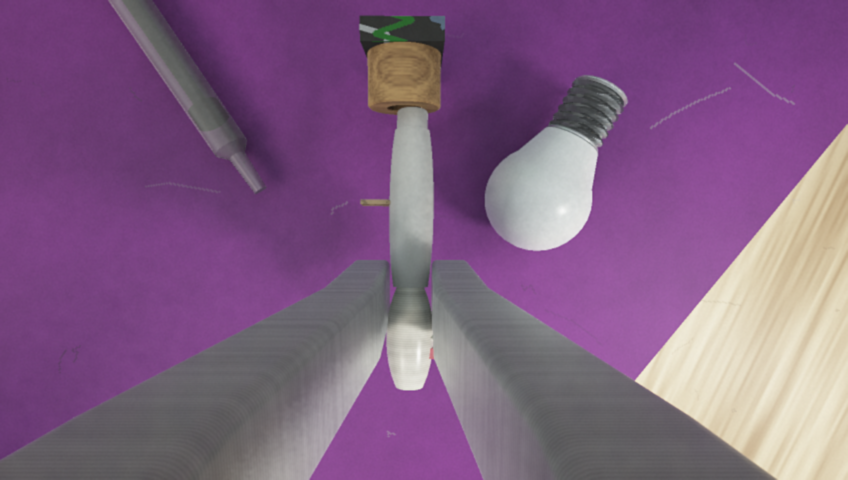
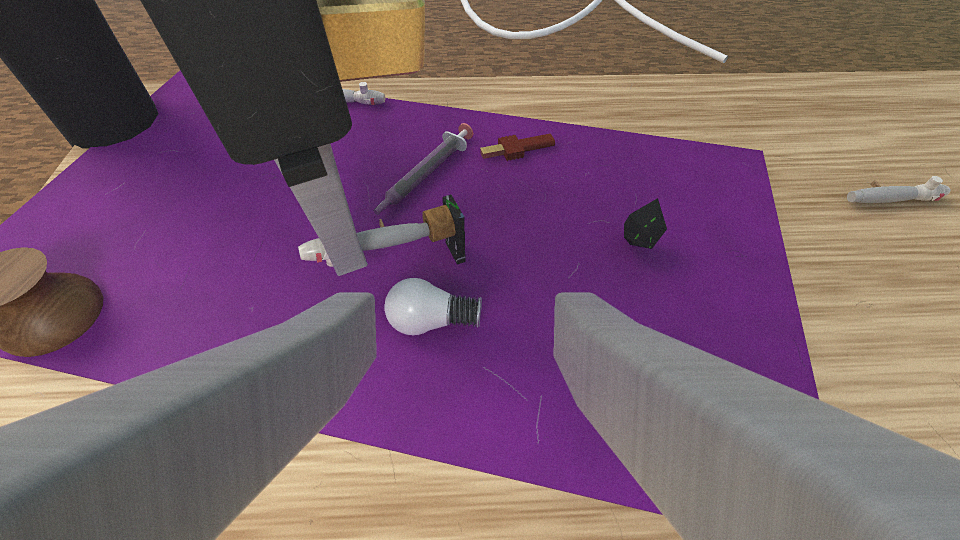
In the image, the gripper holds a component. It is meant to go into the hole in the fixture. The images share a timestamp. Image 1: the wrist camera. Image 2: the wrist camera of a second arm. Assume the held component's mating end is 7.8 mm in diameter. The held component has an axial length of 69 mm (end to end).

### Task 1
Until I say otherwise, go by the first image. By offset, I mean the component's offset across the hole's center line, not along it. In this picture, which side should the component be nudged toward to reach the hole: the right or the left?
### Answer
It should be nudged toward the left.
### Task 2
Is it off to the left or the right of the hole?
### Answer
right
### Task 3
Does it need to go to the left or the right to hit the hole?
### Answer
left
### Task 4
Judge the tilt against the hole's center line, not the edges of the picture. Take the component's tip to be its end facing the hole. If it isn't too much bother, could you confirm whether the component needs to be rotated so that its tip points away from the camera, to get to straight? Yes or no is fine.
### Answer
No
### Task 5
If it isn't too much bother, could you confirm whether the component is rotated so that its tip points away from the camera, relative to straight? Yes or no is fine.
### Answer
Yes
